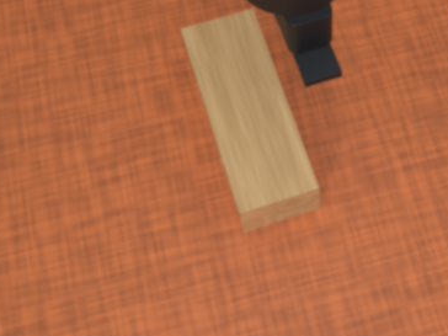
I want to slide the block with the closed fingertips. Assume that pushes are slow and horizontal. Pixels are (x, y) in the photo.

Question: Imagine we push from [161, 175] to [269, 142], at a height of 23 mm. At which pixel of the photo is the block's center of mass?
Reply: [248, 116]

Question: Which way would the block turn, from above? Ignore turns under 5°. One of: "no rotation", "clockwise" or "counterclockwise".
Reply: counterclockwise
